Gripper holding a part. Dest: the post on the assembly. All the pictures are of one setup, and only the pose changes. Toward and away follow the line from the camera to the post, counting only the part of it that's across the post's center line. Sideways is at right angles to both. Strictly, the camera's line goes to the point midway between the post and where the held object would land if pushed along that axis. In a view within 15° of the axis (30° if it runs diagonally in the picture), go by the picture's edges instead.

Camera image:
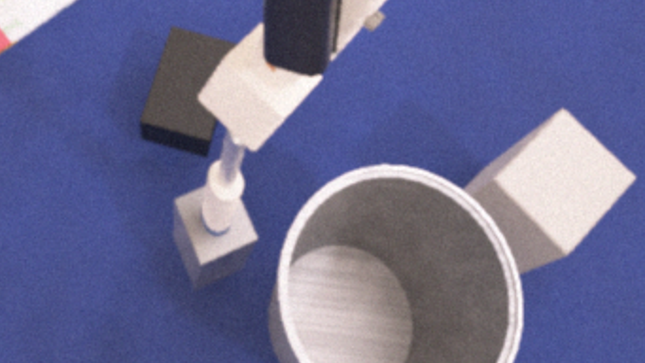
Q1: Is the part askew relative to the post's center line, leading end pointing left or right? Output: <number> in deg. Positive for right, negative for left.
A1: -13

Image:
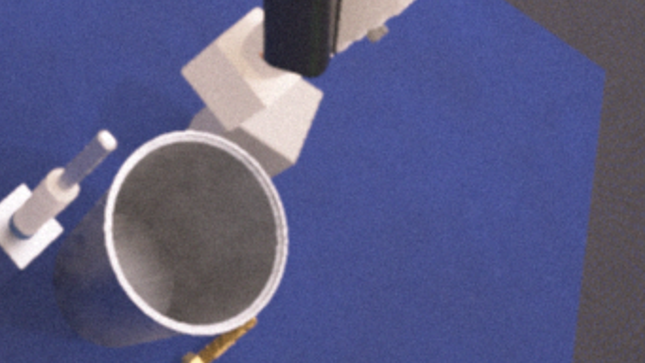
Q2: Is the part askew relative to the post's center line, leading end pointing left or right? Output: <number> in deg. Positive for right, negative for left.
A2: -2

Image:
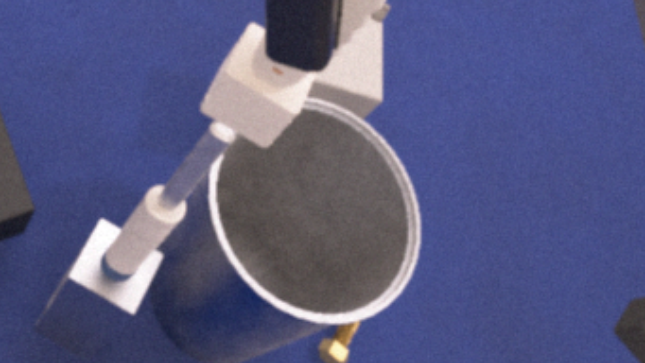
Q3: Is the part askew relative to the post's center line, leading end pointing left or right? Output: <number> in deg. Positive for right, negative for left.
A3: 0

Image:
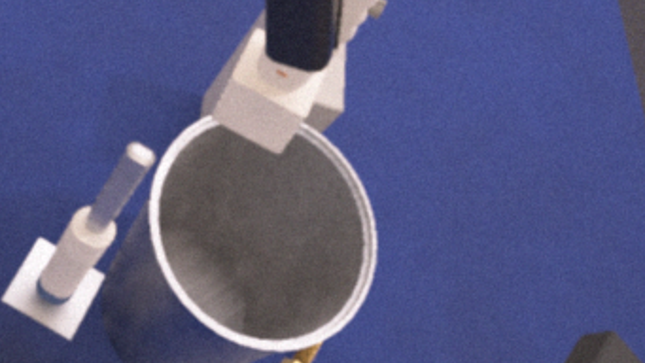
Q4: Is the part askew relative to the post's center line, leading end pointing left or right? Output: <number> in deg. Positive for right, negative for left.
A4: +4

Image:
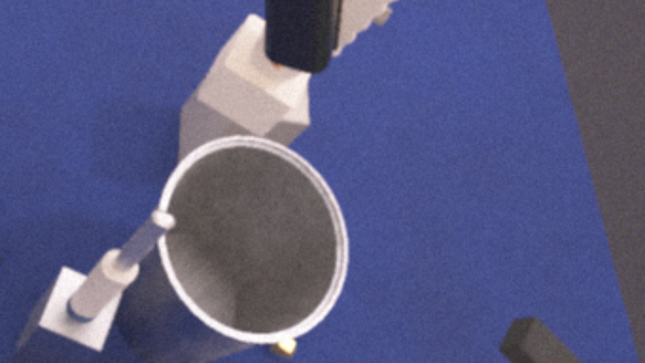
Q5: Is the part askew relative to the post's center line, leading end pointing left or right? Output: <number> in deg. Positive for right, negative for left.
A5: -1
